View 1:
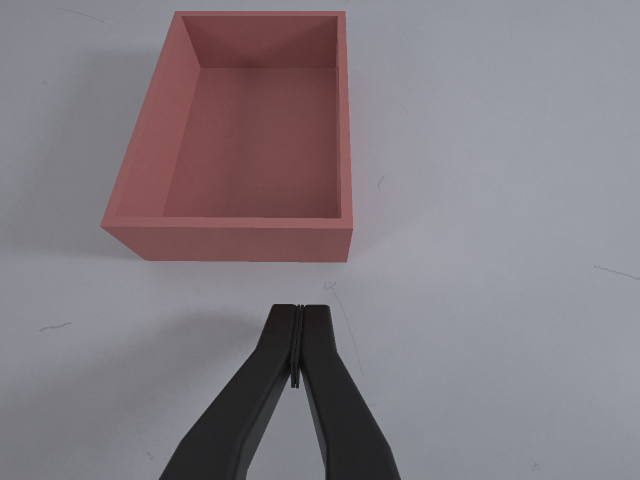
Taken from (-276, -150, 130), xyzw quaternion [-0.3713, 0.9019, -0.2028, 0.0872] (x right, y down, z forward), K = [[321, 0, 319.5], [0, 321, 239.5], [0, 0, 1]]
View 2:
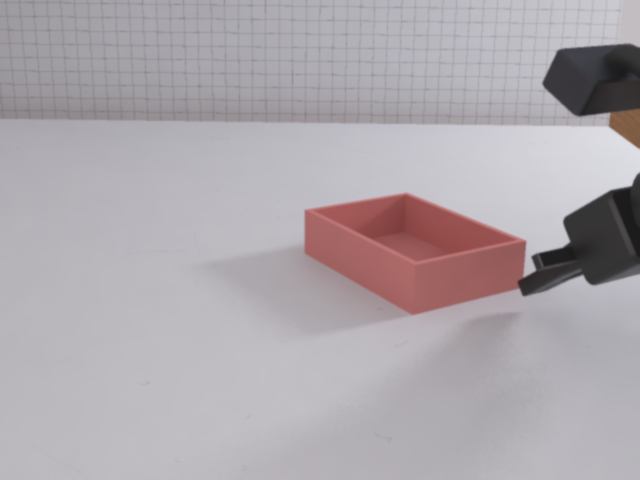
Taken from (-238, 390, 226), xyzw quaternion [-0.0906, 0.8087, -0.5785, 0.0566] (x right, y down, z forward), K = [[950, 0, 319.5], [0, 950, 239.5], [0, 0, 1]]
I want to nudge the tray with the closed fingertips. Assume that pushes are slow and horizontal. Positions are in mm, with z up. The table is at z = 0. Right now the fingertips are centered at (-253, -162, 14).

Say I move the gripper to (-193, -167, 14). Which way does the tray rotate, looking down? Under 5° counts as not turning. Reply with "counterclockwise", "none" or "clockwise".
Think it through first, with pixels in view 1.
The push goes from (300, 315) to (210, 206).
In view 1, it goes mostly up.
The center of mass is at (255, 133). Projected to the push's height, it's at (254, 129).
The push's line passes left of the center of mass.
Pushing up, left of the center of mass, turns it clockwise.
Answer: clockwise

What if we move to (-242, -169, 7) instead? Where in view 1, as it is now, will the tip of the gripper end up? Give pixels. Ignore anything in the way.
(293, 288)

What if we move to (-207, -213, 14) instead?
(311, 164)

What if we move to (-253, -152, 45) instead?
(264, 317)

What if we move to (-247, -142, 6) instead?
(250, 349)
